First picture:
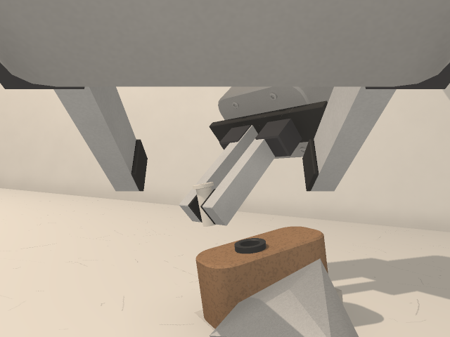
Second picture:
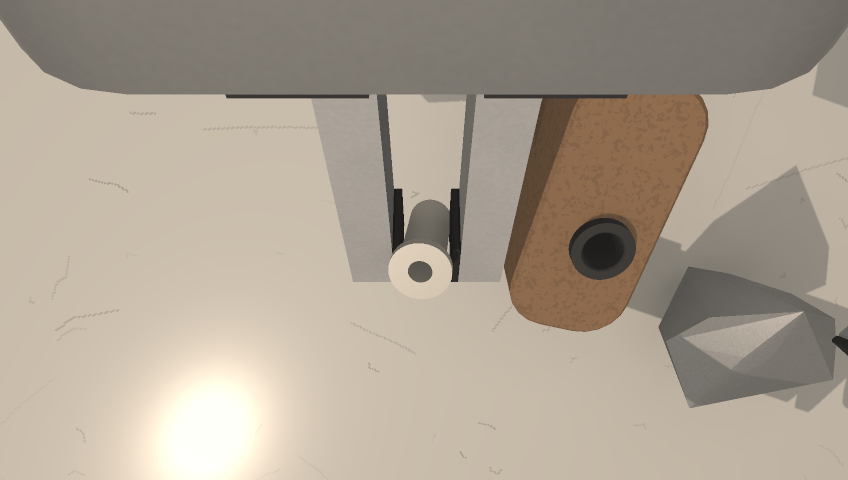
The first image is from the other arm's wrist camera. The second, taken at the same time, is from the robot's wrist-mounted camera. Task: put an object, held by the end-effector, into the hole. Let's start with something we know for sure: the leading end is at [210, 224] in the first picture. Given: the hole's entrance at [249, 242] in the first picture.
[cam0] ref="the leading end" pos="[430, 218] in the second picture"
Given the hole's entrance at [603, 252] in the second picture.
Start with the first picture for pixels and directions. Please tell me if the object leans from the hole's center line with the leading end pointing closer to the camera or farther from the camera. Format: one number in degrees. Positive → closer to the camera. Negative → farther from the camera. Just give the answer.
4

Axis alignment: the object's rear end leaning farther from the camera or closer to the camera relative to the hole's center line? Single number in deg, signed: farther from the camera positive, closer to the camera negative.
4

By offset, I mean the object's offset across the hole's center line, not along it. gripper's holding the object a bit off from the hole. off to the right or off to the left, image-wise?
to the left

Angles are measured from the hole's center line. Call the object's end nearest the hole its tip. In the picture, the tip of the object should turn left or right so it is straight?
left

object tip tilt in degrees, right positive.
4

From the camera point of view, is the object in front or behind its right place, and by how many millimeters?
Behind, 37.1 mm
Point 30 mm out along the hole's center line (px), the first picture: [242, 181]
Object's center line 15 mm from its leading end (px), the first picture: [205, 199]
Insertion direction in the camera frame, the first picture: [0.13, 0.99, 0.09]
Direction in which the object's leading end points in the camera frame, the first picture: [0.19, 0.98, 0.01]
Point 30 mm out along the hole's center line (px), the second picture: [642, 325]
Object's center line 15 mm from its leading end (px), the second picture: [424, 249]
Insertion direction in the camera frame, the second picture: [-0.01, -0.46, 0.89]
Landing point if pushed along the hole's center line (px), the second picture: [430, 213]
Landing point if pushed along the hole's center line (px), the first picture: [211, 228]

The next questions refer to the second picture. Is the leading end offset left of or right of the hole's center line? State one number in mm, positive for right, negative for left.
-35.4

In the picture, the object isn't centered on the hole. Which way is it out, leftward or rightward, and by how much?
Leftward, 35.4 mm
